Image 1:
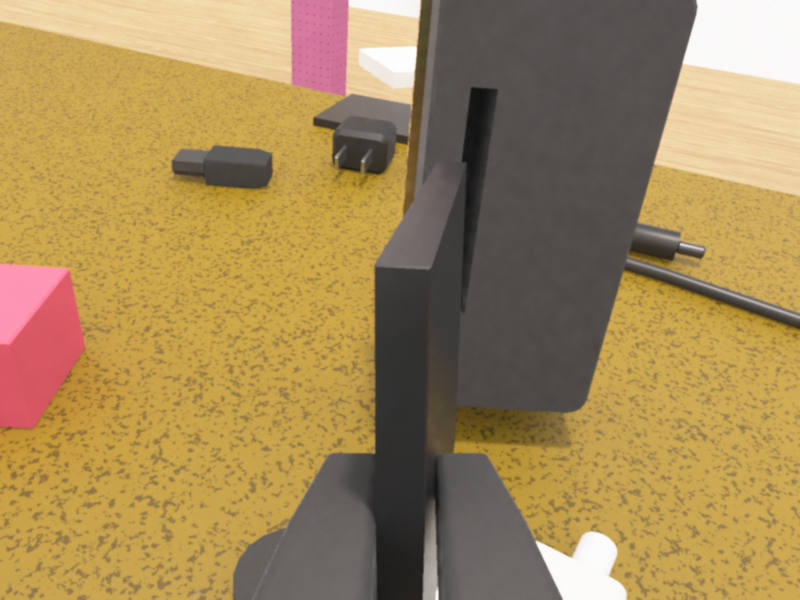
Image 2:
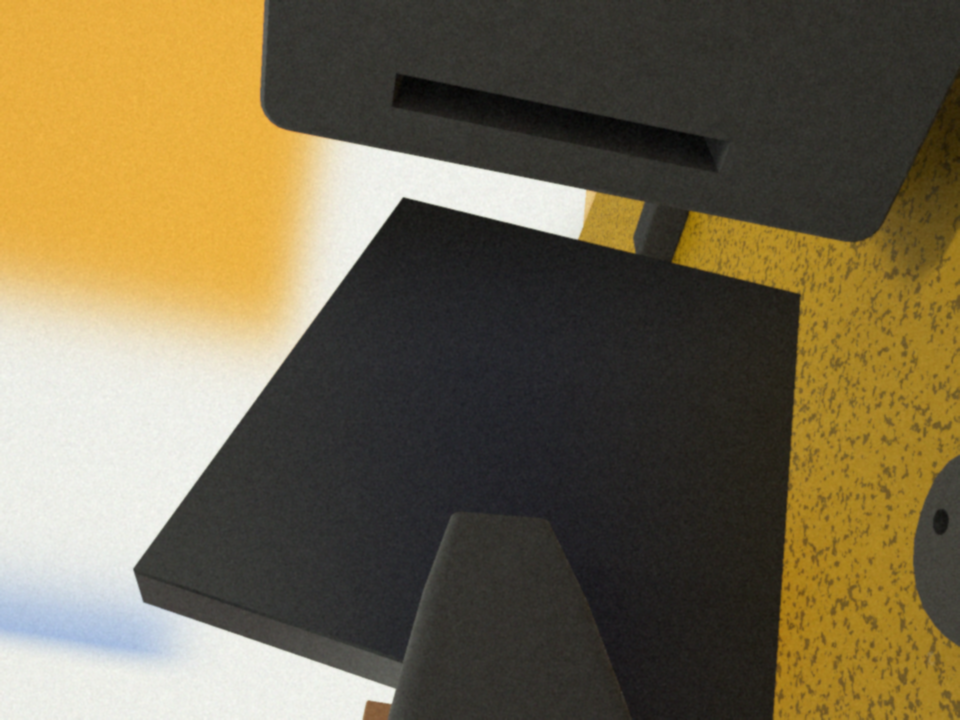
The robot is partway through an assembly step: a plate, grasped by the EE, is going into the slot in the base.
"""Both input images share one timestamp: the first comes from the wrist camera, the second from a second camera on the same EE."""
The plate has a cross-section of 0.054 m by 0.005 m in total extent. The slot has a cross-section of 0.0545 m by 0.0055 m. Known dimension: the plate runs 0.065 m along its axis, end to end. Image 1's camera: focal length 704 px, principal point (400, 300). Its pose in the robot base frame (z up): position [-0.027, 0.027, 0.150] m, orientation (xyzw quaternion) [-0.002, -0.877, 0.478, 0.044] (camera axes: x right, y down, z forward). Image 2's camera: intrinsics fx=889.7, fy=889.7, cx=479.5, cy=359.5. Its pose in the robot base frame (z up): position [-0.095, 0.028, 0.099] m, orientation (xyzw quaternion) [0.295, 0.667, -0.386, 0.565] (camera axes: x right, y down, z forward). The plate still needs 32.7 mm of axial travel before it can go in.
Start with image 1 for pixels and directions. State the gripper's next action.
Tilt the plate's back end 5 degrees right and 15 degrees farther from the camera, pivoting on its leading end. Twist it 5 degrees clockwise, as seen from its back end. Shift the plate 0.67 cm right and 0.33 cm closer to the camera. Then slide it straight in.
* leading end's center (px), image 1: (447, 309)
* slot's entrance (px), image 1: (467, 211)
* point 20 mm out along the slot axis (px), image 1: (475, 255)
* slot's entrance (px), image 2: (561, 124)
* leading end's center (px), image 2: (591, 257)
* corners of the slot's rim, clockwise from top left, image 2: (396, 73), (731, 141), (719, 173), (391, 106)
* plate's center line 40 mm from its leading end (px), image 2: (510, 471)
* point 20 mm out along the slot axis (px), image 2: (564, 174)
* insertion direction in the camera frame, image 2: [0.05, -0.57, 0.82]
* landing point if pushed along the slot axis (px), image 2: (581, 163)
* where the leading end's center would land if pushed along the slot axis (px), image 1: (439, 228)

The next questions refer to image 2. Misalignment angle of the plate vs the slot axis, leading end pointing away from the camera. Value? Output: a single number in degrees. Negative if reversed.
-4

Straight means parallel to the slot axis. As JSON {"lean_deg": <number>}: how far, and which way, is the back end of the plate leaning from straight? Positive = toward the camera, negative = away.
{"lean_deg": -4}
